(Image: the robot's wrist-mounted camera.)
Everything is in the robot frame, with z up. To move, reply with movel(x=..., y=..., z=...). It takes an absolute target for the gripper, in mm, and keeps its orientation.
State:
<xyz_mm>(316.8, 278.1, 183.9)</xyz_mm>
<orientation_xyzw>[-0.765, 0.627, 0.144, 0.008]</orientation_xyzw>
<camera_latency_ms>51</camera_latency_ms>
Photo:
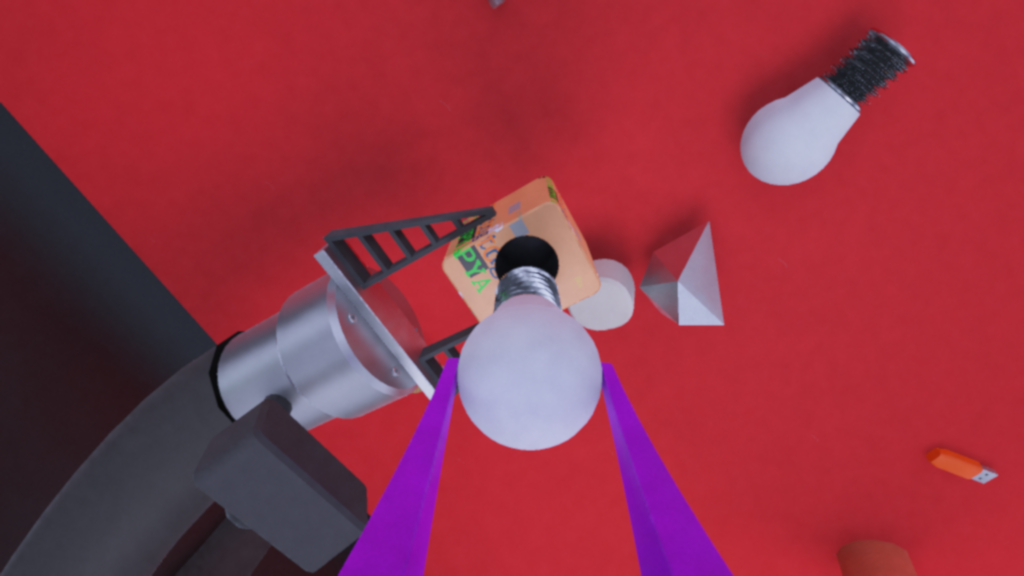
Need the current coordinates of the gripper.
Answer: (316.8, 278.1, 183.9)

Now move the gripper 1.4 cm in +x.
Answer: movel(x=330.8, y=278.1, z=183.9)
